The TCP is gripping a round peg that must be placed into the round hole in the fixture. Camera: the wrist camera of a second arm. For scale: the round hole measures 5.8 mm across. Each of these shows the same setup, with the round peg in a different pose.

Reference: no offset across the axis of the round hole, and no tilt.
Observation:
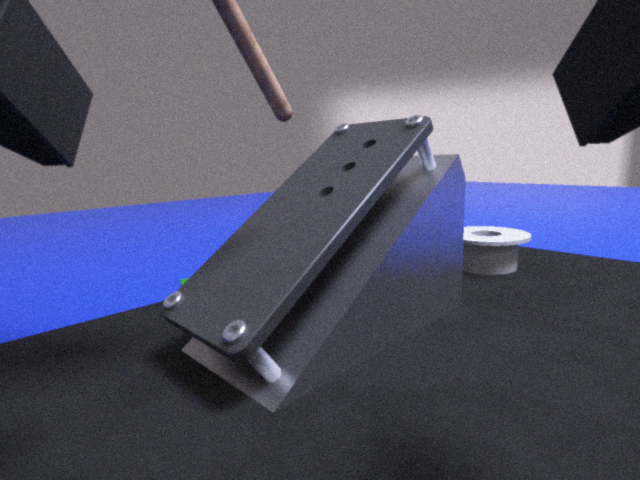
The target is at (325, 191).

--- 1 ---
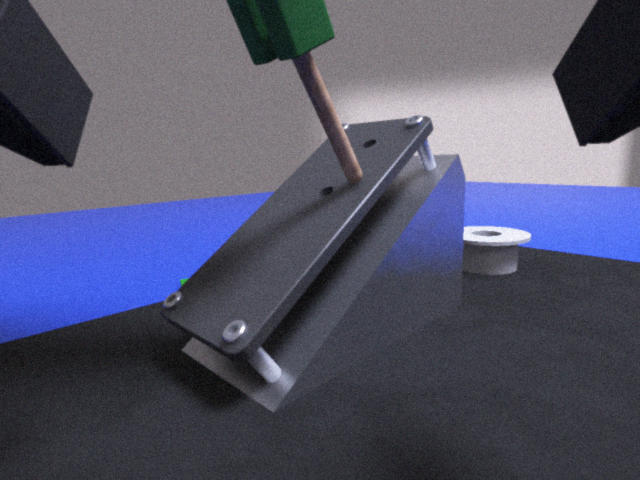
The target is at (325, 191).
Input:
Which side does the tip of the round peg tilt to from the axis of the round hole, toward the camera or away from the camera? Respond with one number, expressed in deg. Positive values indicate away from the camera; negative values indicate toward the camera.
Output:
+1.6
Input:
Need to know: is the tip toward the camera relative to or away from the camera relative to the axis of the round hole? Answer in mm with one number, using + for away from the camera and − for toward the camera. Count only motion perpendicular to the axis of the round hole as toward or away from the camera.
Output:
-4.0
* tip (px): (357, 181)
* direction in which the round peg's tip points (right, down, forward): [0.41, 0.71, 0.57]
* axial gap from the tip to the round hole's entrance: 0.2 mm

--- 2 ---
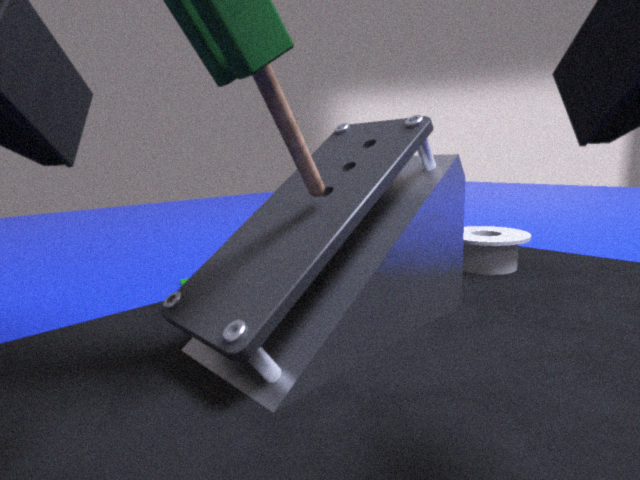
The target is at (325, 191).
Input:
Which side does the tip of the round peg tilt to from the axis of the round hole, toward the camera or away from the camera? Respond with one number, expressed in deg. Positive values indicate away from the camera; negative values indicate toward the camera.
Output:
+9.1
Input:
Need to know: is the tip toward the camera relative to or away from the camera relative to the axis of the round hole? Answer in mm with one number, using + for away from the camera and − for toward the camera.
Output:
-5.9
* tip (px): (319, 194)
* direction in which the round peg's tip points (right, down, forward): [0.34, 0.66, 0.67]
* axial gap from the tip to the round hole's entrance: 3.3 mm

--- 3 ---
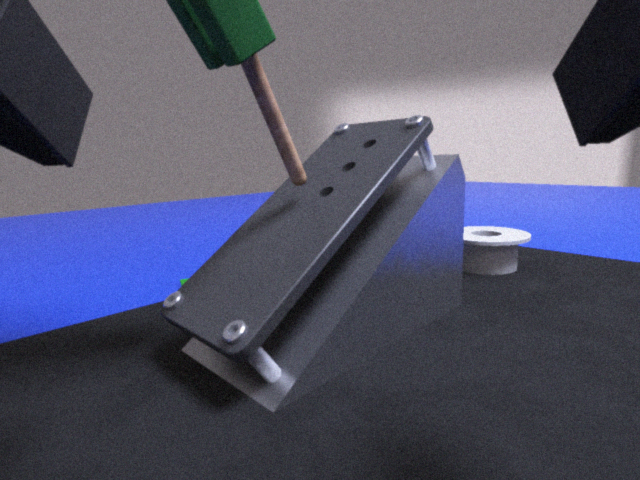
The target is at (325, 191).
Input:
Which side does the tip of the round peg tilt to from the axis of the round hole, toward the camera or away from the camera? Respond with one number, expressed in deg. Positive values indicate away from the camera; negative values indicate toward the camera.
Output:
+1.8
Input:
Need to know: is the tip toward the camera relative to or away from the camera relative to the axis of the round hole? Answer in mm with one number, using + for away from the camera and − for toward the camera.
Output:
+4.3
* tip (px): (301, 184)
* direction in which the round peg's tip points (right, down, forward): [0.33, 0.75, 0.57]
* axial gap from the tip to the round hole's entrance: 4.9 mm
